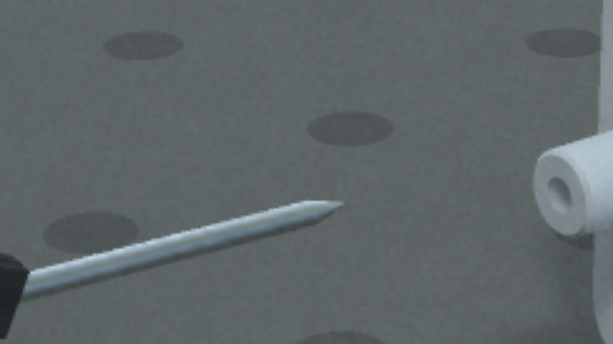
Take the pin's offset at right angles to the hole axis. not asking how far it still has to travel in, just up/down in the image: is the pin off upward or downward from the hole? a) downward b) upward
b
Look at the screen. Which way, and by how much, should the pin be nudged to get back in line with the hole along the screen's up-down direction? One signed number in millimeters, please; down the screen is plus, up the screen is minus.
+4.8 mm
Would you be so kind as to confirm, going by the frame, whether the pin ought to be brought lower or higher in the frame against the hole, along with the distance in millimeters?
Lower, 4.8 mm
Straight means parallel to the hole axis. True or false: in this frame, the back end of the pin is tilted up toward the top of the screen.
True
